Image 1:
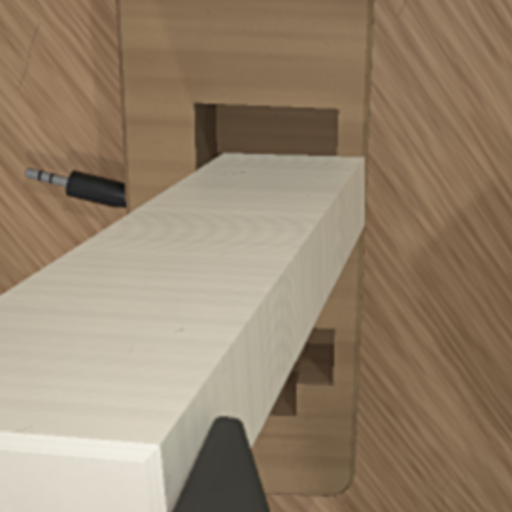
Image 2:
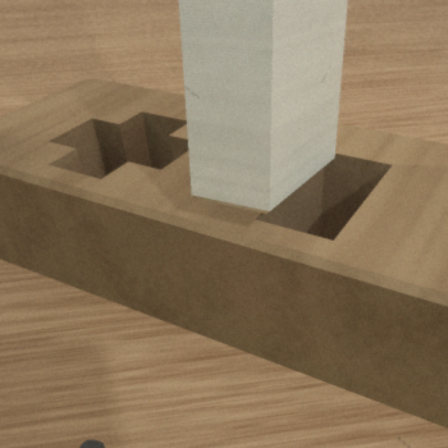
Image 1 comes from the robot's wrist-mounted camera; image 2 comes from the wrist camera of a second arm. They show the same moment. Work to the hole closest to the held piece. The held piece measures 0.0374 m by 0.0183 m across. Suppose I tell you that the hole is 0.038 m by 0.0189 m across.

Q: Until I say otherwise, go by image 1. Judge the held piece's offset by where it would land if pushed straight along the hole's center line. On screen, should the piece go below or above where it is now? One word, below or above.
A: above
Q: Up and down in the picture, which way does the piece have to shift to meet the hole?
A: Up
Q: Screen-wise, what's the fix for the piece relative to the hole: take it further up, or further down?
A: Take it further up on the screen.
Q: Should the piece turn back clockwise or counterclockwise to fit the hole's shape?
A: clockwise
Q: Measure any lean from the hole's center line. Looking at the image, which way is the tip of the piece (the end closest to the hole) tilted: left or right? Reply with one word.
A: right
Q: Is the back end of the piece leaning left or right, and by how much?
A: Left, 8°
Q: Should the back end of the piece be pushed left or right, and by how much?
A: Right, 8°
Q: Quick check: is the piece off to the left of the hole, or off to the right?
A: It's off to the right.
